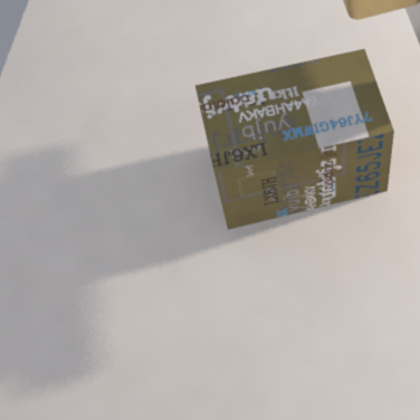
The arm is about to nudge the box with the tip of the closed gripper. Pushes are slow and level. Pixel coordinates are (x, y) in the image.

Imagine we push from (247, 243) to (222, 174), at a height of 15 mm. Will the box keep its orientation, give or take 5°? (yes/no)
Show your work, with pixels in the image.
In the image, it goes mostly up.
The center of mass is at (295, 140). Projected to the push's height, it's at (296, 158).
The push's line passes left of the center of mass.
Pushing up, left of the center of mass, turns it clockwise.
Answer: no
